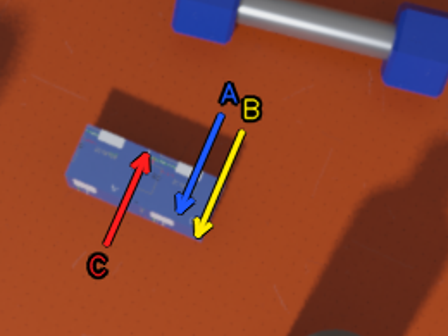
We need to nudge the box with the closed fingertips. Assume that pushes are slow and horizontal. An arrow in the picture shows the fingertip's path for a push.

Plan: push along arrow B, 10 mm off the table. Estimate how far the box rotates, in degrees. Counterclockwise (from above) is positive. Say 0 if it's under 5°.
-40
